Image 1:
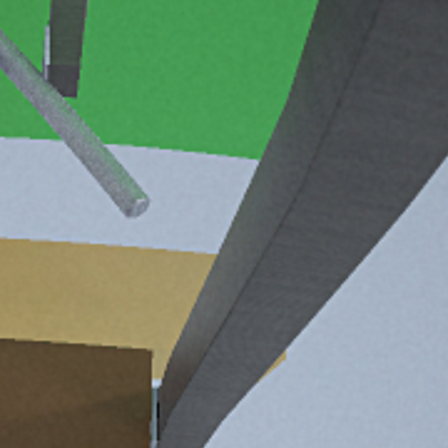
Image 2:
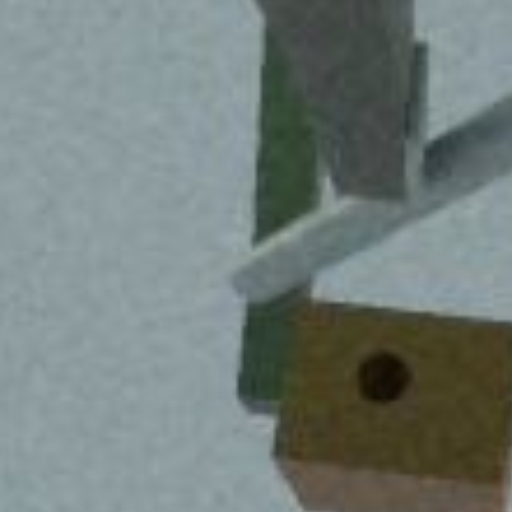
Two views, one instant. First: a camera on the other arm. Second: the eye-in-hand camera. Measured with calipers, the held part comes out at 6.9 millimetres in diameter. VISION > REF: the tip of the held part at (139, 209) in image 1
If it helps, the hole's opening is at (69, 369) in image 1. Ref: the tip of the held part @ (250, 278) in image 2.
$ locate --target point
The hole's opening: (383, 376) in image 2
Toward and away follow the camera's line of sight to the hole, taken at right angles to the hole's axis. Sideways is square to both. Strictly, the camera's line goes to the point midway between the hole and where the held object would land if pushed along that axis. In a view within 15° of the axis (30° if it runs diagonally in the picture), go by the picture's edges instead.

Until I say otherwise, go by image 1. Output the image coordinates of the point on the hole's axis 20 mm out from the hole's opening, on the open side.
(74, 285)

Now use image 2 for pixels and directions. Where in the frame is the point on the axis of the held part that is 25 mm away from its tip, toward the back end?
(349, 223)

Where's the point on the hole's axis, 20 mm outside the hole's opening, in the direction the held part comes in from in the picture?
(371, 337)

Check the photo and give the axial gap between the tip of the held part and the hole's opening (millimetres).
42.8

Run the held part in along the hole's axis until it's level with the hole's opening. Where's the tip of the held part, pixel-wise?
(294, 373)

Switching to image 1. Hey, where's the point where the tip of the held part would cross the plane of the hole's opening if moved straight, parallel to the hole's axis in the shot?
(136, 377)

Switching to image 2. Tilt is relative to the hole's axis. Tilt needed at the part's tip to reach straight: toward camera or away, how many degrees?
Toward, 16°

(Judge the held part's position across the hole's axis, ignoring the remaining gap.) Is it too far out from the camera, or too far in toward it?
Too far out from the camera, 5.5 mm.

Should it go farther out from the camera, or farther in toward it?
Farther in toward the camera, 5.5 mm.

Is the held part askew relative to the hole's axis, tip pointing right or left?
left

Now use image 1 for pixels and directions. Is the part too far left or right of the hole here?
right

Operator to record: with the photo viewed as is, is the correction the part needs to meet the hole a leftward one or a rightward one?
Leftward
